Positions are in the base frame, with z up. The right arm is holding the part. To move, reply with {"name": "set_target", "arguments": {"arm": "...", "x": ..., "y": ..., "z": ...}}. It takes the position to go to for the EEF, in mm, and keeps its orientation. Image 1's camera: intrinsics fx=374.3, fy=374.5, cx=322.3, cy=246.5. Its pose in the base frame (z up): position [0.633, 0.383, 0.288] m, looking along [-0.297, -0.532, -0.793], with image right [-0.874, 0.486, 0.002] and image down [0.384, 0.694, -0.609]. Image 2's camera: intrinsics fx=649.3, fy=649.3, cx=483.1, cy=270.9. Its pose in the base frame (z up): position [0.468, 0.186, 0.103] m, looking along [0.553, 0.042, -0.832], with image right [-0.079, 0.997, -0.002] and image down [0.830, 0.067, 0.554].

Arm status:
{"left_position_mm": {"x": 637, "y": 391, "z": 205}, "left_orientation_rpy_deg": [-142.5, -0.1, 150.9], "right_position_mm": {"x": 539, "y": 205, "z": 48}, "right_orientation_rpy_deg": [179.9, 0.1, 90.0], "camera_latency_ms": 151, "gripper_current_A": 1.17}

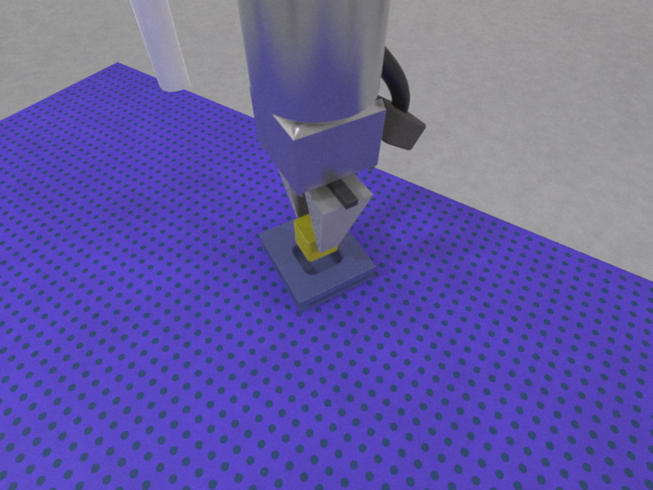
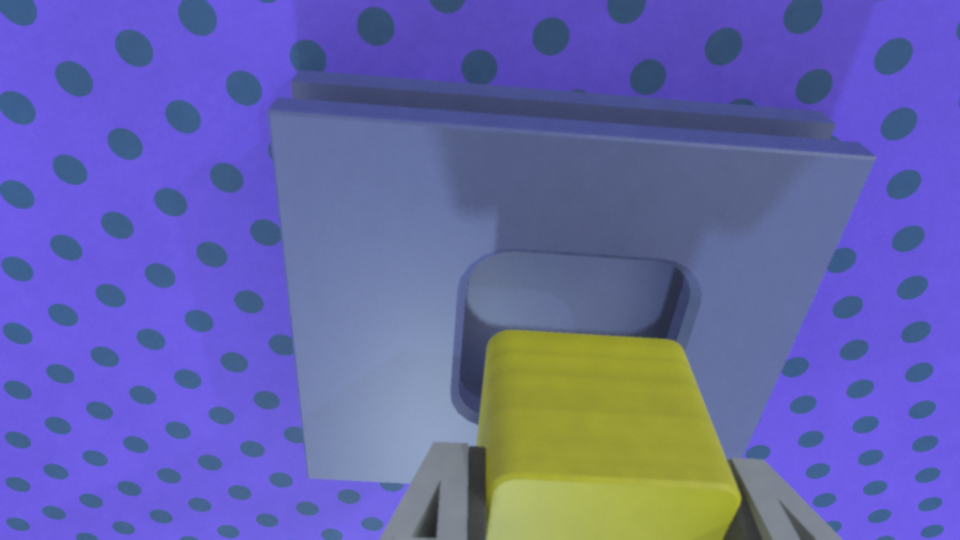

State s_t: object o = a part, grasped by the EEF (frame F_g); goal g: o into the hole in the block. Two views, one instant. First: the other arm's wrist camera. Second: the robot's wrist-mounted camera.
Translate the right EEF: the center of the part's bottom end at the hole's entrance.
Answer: {"name": "set_target", "arguments": {"arm": "right", "x": 538, "y": 205, "z": 36}}
